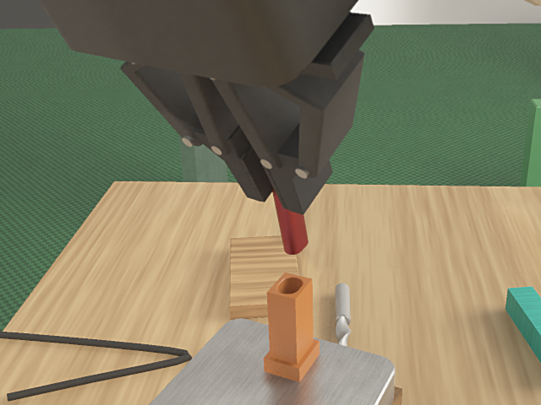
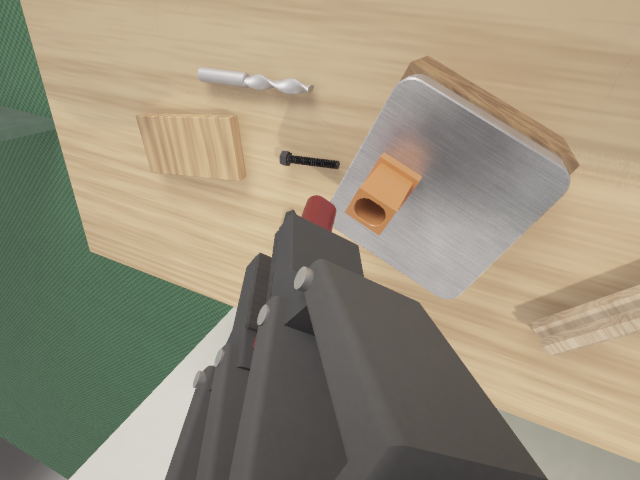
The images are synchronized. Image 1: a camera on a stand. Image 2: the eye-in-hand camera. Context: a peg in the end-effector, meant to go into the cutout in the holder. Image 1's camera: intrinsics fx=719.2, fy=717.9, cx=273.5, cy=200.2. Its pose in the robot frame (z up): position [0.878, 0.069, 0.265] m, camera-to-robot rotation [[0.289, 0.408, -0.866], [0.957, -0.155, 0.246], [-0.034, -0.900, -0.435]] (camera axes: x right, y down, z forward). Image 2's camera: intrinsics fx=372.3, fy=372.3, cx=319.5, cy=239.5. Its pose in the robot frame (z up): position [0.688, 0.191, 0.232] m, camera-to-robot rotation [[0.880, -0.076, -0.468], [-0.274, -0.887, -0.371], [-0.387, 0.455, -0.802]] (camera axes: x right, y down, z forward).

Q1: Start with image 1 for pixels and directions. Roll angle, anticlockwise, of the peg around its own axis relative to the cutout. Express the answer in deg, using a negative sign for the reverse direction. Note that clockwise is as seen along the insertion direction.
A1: -11

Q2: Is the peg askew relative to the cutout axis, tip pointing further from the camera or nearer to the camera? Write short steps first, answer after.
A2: If it were straight, the peg would be seen about 61° from end-on
It's seen about 48° from end-on
Its back end leans 61 - 48 = 13° nearer to the camera, so its tip points further from the camera
So: further

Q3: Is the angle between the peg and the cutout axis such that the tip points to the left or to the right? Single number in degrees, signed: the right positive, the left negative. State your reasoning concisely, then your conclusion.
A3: Tip at (296, 246)
10 mm back along its center line: (293, 228)
If it were straight, that would be at (295, 225)
The difference has a component of 2.9 px to the left
At about 2.4 px/mm, that's 2.9 / 2.4 = 1.2 mm
Its back end leans asin(1.2 / 10) = 7° that way, so its tip points to the right
So: 7

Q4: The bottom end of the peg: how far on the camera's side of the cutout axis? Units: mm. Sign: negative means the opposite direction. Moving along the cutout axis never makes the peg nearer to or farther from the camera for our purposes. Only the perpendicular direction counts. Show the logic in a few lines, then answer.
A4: Image 1: tip at (296, 246), cutout at (289, 285)
Image 2: tip at (321, 207), cutout at (369, 212)
Let g be the gap along the axis, d the offset away from image 1's camera, and s the offset to the right in image 1
s ≈ 3.1 mm
In image 1 it looks 16.4 mm out along the axis: 0.84 g + 0.54 d = 16.4
In image 2 it looks -15.7 mm across the axis (right is positive): -0.88 d - 0.47 s = -15.7
Solving: g = 9.1 mm, d = 16.2 mm
So: -16.2

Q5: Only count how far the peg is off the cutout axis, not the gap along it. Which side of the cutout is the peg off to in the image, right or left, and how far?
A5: Right, 3.1 mm

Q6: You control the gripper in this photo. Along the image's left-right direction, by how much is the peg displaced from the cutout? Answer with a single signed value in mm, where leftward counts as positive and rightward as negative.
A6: -3.1 mm
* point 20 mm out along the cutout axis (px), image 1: (288, 242)
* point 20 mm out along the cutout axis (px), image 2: (353, 235)
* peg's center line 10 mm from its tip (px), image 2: (317, 221)
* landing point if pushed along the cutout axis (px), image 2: (330, 198)
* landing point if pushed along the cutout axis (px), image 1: (296, 264)

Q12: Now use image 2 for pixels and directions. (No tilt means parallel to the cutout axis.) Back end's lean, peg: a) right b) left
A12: a

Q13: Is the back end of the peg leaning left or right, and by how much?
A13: Right, 13°
